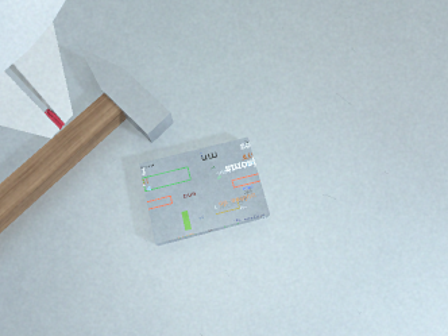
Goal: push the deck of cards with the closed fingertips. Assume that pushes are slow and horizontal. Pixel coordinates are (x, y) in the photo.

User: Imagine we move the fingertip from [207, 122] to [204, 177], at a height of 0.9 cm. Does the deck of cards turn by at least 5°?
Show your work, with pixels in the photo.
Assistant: In the photo, it goes mostly down.
The center of mass is at [203, 190].
The push's line passes through the center of mass.
Pushing down, through the center of mass, slides it with almost no turn.
Answer: No.
